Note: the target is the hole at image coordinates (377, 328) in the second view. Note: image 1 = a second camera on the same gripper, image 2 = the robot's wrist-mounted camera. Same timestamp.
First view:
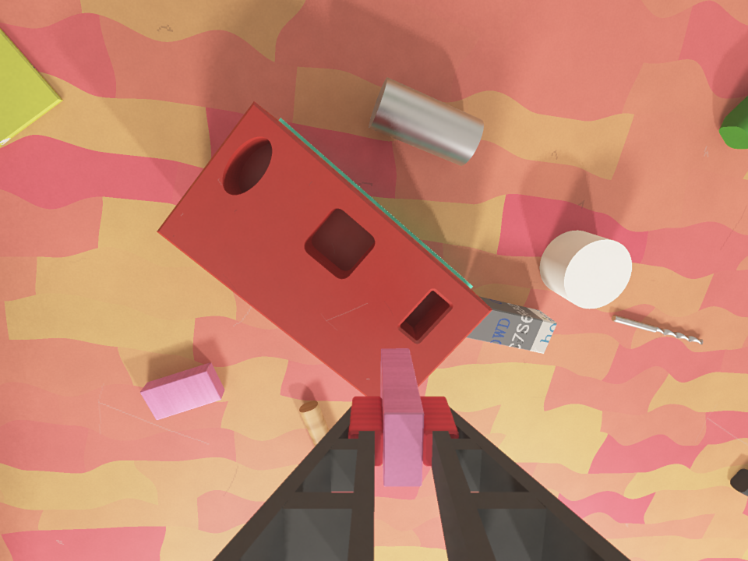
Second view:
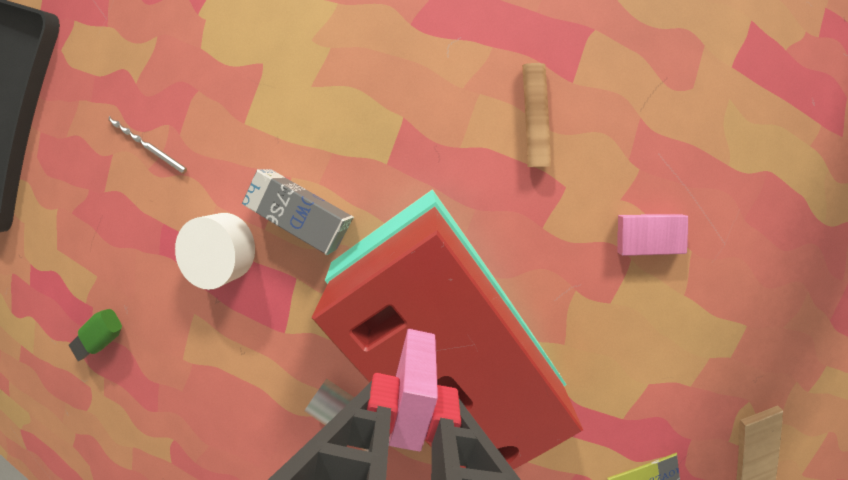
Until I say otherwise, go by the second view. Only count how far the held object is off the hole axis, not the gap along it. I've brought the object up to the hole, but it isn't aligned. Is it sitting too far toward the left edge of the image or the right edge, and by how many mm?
The right edge, 13 mm
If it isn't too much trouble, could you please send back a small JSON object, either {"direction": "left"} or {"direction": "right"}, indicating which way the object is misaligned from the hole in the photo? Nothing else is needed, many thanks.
{"direction": "right"}
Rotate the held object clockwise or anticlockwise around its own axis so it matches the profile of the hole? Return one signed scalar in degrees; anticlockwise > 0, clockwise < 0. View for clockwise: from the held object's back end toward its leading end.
-41
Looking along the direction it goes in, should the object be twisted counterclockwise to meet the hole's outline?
No.
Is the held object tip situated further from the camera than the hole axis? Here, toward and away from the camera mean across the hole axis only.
No
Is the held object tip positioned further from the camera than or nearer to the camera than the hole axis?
Nearer
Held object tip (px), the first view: (394, 376)
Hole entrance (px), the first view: (425, 316)
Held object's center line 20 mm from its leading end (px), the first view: (399, 415)
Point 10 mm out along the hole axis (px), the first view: (428, 325)
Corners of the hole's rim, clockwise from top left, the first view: (432, 290), (451, 306), (417, 342), (399, 327)
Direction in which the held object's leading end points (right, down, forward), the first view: [-0.01, -0.21, 0.98]
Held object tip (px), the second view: (415, 356)
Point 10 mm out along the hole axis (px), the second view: (375, 341)
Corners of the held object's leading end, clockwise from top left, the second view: (407, 328), (435, 334), (421, 382), (395, 377)
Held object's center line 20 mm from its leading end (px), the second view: (413, 393)
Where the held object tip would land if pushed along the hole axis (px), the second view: (416, 314)
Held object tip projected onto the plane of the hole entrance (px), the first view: (391, 339)
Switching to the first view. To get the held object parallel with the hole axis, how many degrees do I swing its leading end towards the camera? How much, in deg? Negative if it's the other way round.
-1
